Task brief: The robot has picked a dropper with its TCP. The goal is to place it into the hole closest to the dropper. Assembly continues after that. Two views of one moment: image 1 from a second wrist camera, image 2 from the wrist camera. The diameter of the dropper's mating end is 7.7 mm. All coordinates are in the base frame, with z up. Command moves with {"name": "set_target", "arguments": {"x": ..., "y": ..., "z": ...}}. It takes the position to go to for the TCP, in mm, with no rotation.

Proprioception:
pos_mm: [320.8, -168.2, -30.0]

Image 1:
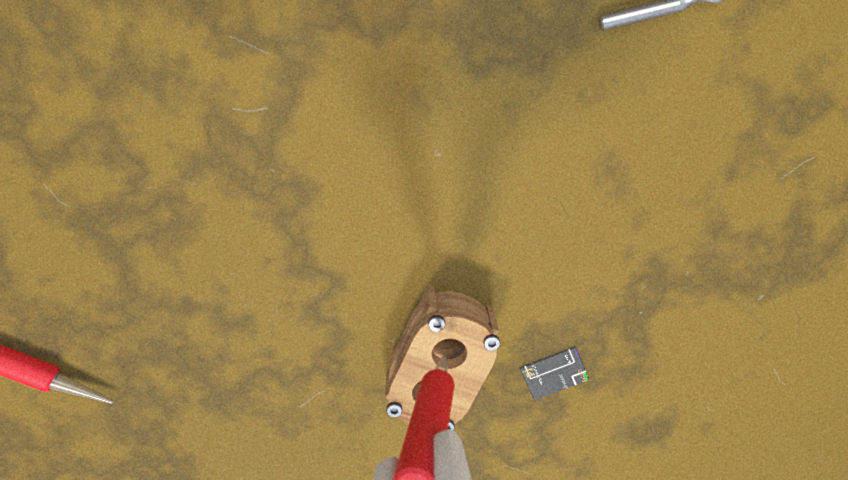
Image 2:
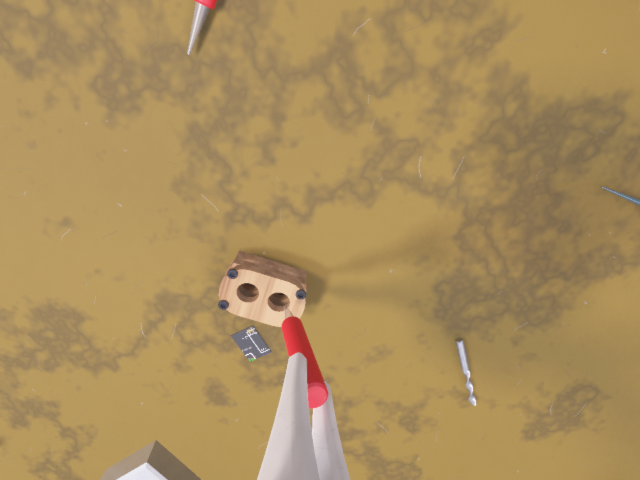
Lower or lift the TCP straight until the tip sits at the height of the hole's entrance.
{"name": "set_target", "arguments": {"x": 320.8, "y": -168.2, "z": -40.8}}
